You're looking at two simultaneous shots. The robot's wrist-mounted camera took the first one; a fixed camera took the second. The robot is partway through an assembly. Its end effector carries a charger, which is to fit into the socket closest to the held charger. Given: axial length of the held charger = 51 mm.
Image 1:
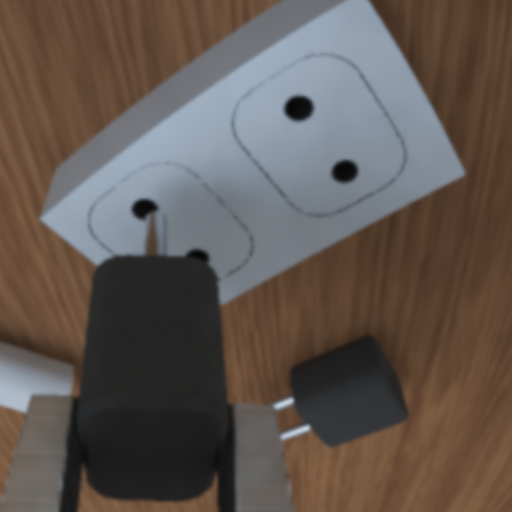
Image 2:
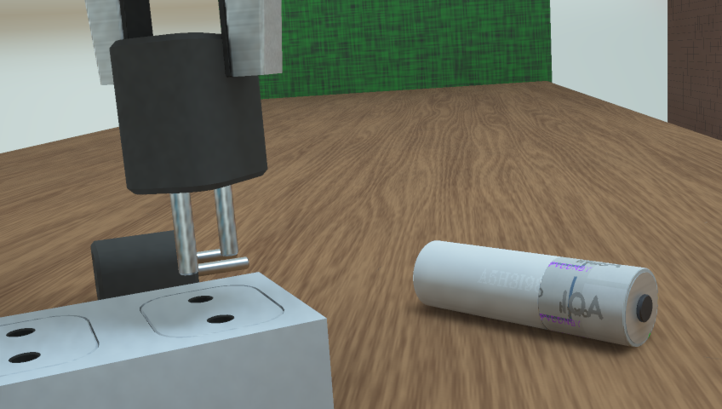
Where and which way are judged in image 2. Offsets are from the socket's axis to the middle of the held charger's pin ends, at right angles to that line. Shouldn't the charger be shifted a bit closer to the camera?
No
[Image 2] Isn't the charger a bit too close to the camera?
Yes
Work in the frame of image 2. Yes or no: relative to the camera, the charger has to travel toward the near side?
No
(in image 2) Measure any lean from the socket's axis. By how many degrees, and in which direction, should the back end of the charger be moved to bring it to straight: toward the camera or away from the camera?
2°, toward the camera
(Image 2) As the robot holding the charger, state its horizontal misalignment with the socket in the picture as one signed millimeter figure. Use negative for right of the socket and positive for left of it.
-1 mm
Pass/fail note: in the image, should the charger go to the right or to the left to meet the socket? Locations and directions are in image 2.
To the left
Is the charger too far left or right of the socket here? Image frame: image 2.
right
